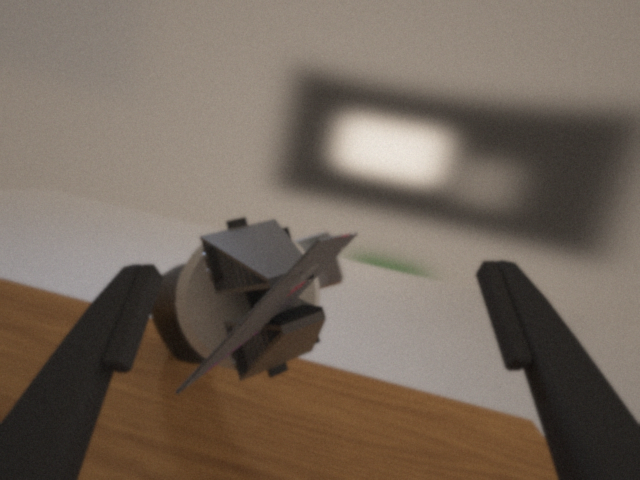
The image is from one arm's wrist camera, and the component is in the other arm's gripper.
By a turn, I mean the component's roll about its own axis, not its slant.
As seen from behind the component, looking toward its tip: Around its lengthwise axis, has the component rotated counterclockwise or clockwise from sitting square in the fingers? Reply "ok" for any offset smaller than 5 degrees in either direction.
Clockwise
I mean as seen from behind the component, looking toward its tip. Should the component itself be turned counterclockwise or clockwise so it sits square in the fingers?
Counterclockwise
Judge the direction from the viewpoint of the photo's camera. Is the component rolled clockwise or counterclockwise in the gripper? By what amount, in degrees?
30 degrees counterclockwise
